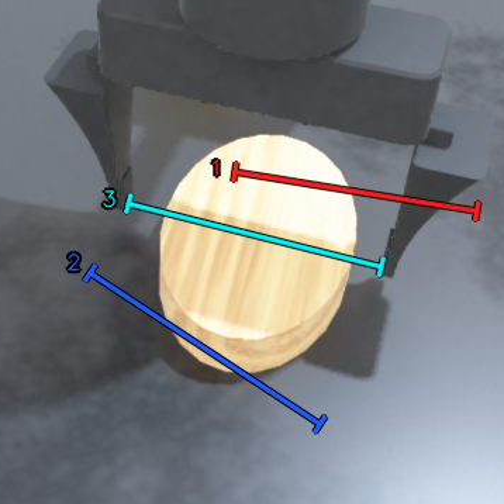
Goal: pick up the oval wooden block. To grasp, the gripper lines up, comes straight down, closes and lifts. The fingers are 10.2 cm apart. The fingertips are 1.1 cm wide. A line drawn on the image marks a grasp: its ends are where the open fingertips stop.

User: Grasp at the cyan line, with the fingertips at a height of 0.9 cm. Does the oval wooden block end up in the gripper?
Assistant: Yes.
